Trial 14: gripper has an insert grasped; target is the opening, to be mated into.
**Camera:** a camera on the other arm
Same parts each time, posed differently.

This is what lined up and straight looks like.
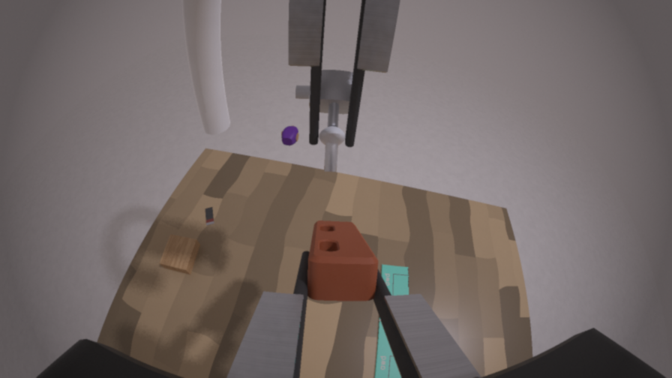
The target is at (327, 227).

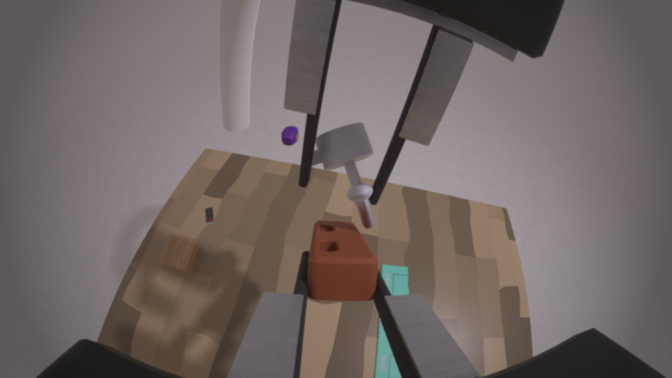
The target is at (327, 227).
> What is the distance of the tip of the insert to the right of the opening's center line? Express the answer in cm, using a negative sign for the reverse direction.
2.65
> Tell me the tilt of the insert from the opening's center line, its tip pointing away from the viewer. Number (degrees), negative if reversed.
-1

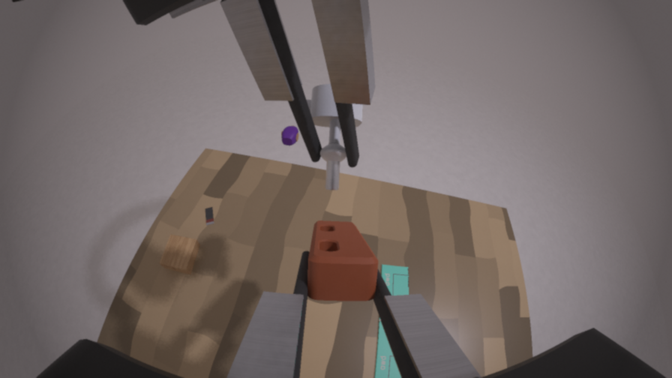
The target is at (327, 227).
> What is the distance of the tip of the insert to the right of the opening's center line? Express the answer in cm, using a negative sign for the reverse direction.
0.16
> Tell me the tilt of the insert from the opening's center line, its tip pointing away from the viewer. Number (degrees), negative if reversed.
0

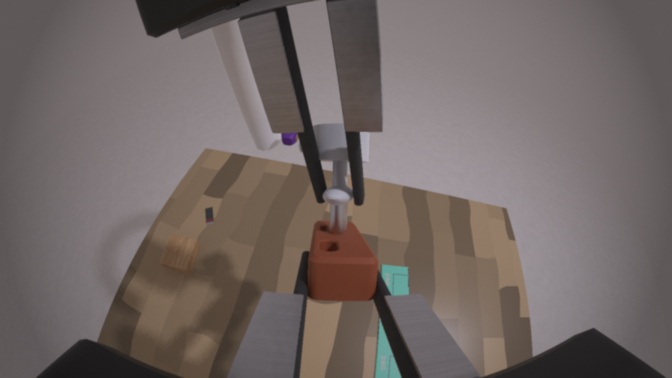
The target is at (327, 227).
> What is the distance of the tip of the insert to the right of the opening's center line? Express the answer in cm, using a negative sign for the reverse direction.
0.69
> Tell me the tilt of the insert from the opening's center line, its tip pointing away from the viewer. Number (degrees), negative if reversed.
2

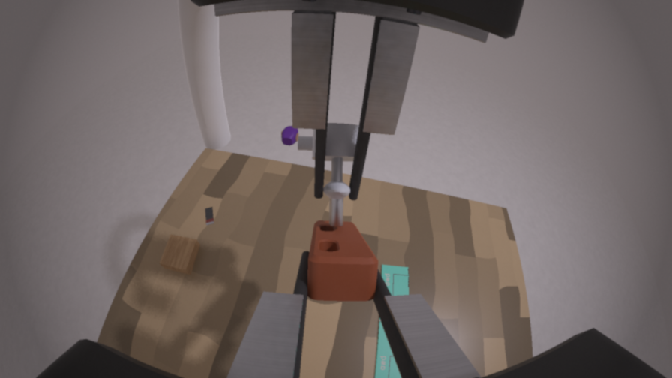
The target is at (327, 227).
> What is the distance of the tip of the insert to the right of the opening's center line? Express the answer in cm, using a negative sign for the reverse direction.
0.53
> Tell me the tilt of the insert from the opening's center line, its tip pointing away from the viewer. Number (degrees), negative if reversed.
-2
